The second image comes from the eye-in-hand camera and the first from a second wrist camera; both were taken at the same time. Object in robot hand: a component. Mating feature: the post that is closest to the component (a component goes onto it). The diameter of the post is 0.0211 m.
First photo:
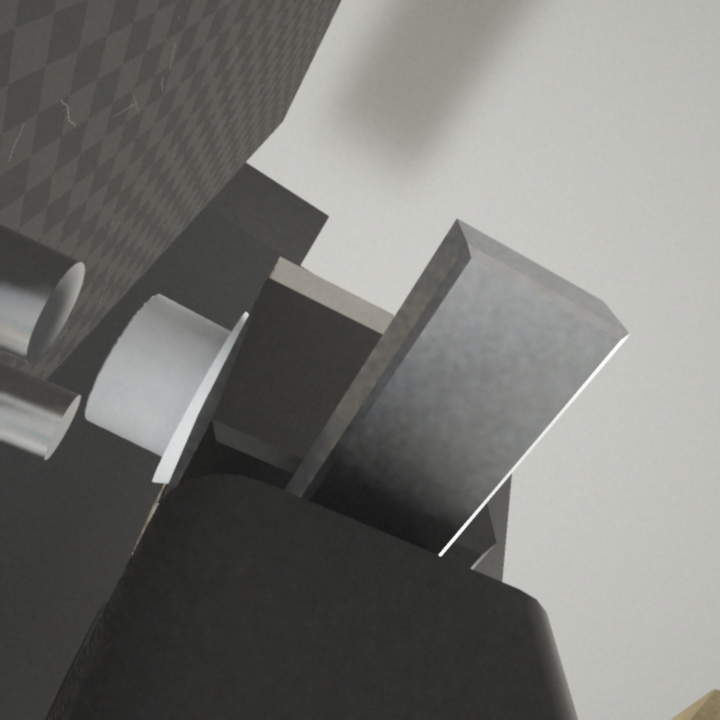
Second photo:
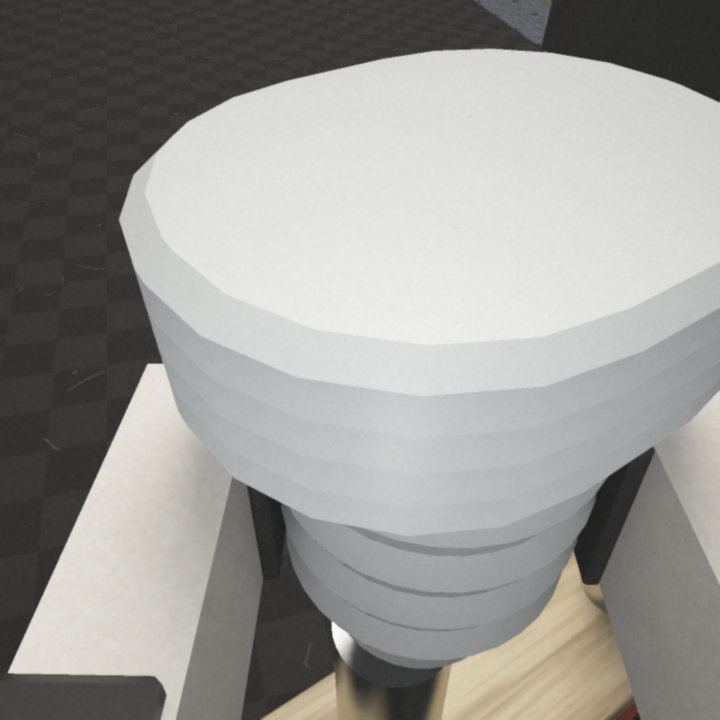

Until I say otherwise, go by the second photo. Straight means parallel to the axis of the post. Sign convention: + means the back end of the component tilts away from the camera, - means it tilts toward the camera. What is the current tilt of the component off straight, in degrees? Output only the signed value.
-5
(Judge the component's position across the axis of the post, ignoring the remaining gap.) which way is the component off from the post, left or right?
right
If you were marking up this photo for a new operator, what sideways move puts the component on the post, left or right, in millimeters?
Left, 2.9 mm
